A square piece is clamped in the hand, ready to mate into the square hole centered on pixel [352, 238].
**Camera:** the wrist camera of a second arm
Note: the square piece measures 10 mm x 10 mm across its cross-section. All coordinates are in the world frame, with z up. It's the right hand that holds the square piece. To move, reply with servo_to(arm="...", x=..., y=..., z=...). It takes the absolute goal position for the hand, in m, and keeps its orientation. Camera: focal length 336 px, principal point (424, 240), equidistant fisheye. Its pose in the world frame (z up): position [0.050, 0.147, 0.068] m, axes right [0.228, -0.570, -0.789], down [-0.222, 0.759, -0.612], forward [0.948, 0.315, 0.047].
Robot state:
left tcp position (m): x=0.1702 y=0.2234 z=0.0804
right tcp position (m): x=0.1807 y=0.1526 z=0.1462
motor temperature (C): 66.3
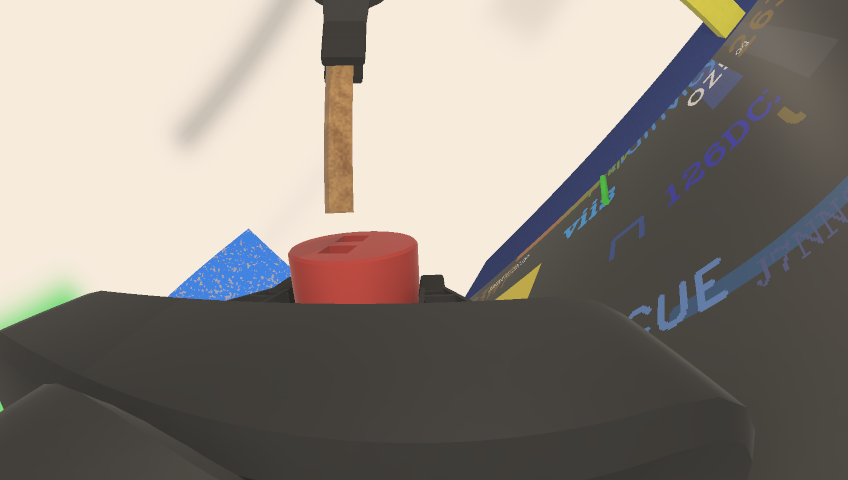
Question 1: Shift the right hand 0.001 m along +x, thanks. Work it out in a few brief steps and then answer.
Now at x=0.1807 y=0.1526 z=0.1462
Move by x=0.0010 y=0.0000 z=0.0000
x: 0.1807 + 0.0010 = 0.1817
y: 0.1526 + 0.0000 = 0.1526
z: 0.1462 + 0.0000 = 0.1462
Final answer: servo_to(arm="right", x=0.1817, y=0.1526, z=0.1462)
